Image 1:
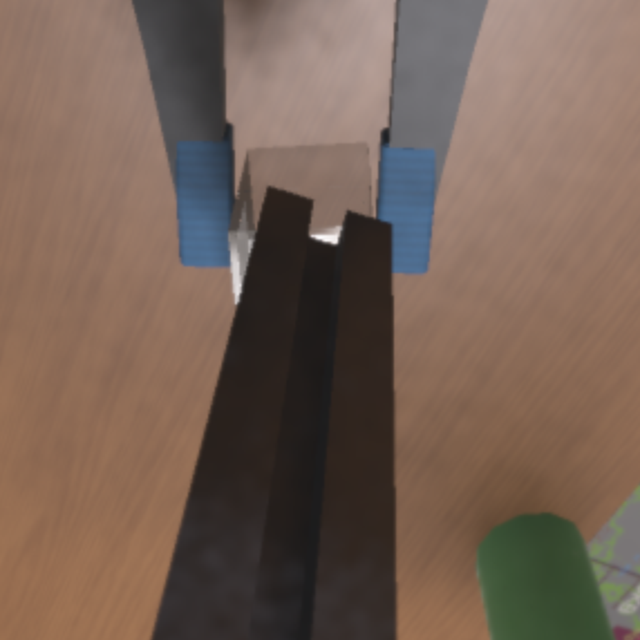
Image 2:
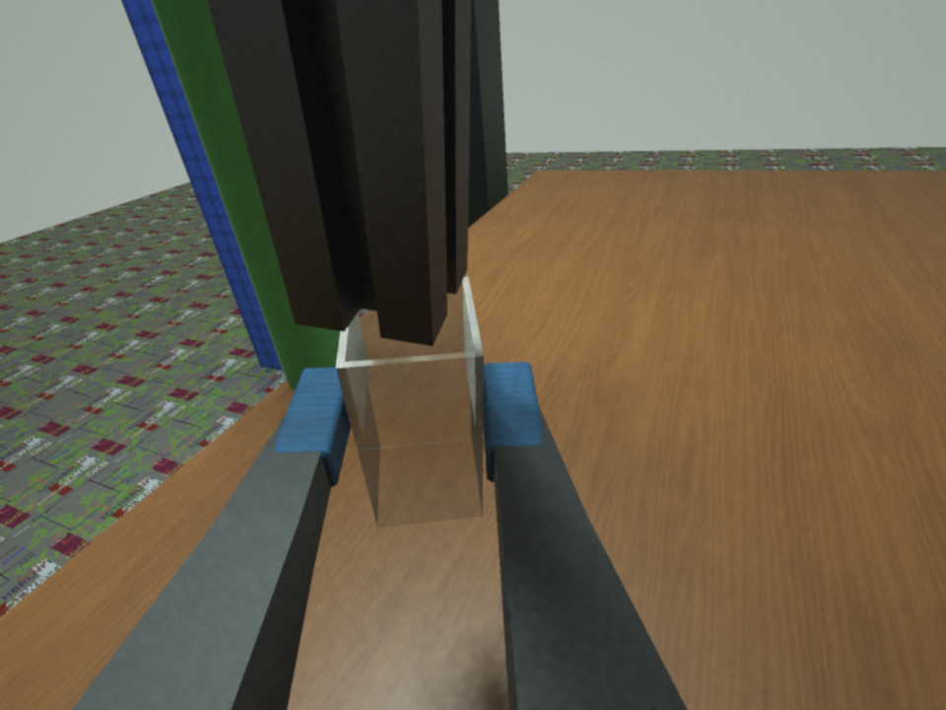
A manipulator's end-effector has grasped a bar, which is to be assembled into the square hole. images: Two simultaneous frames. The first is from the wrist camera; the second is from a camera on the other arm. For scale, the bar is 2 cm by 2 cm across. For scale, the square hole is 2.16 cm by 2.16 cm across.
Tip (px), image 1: (312, 266)
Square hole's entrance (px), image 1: (305, 299)
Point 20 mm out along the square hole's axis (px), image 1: (301, 347)
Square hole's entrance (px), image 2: (409, 317)
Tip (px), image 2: (387, 294)
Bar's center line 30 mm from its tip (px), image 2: (362, 69)
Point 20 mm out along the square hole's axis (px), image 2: (397, 214)
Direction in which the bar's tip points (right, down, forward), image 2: [-0.01, 0.75, 0.66]
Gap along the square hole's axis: 12 mm
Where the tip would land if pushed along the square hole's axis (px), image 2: (396, 354)
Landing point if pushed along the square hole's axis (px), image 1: (314, 239)
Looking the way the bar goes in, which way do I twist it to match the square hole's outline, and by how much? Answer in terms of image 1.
Counterclockwise, 19°
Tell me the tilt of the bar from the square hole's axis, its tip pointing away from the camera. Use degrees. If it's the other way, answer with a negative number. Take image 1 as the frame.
-1
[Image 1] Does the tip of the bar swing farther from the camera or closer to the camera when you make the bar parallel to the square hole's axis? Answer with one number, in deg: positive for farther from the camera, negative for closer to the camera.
1
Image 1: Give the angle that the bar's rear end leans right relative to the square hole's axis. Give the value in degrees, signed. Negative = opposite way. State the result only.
-2
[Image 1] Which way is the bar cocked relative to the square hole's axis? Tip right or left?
Right
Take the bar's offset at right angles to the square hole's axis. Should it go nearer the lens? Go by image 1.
No
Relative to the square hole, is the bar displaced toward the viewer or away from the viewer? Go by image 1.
Toward the viewer
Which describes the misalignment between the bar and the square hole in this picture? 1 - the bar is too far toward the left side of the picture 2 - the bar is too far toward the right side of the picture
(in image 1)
2
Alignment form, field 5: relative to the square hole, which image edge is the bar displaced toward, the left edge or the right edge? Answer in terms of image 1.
Right edge
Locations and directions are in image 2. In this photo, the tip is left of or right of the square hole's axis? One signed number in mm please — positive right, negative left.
-3
